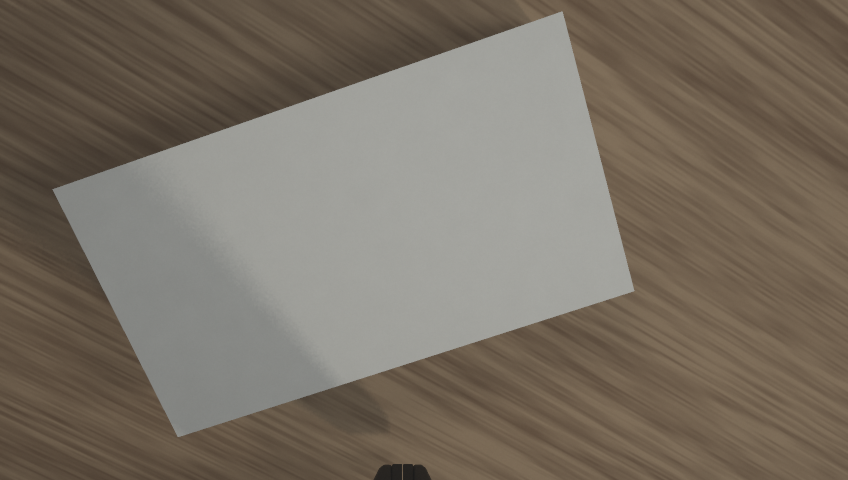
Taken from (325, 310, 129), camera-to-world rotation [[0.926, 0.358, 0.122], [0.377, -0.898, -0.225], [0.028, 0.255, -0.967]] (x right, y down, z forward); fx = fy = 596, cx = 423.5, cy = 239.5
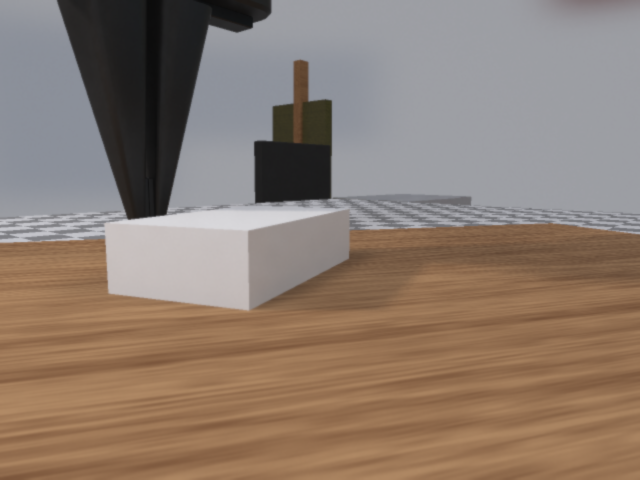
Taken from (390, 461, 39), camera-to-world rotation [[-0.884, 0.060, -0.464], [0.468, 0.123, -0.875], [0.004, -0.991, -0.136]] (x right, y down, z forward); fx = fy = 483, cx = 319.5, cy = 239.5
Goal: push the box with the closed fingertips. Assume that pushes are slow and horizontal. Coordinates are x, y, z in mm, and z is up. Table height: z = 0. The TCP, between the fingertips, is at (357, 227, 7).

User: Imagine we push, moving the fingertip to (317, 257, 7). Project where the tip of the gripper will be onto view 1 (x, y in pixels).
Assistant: (284, 303)

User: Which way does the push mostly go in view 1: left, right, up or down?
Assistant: up

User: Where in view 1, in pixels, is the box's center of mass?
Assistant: (359, 227)

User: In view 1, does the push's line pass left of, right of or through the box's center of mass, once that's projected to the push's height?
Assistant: Left of it

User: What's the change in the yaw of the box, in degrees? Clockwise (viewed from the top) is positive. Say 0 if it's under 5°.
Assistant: 20

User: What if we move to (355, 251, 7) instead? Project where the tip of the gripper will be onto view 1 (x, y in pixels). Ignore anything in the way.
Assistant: (432, 387)

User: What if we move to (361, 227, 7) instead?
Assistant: (421, 479)
